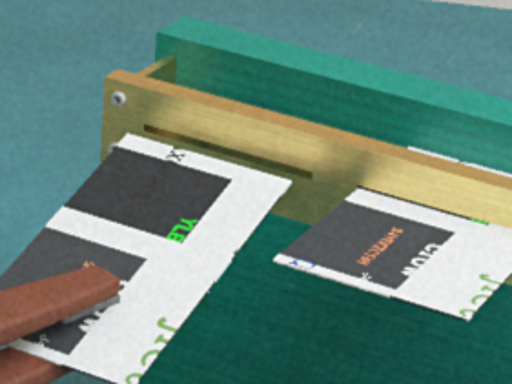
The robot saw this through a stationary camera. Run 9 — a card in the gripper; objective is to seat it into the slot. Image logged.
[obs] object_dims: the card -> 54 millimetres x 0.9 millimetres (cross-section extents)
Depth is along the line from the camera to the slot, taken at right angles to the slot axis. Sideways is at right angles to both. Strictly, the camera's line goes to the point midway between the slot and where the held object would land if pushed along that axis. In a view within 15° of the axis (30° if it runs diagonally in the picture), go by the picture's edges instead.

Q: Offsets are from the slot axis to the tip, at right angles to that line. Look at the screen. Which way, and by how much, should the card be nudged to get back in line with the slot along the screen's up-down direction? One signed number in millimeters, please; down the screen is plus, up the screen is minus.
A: +1.5 mm
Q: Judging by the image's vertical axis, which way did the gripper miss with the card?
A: Up
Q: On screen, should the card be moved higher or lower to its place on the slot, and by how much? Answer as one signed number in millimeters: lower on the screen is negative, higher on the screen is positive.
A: -1.5 mm
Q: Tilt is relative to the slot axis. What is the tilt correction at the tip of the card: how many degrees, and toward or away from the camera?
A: 13° away from the camera
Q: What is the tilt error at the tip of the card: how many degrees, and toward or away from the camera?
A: 13° toward the camera
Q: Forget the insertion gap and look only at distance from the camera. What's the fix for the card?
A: Move it toward the camera.
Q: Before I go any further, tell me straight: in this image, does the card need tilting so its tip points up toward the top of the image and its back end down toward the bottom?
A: No
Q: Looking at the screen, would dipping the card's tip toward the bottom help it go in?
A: Yes
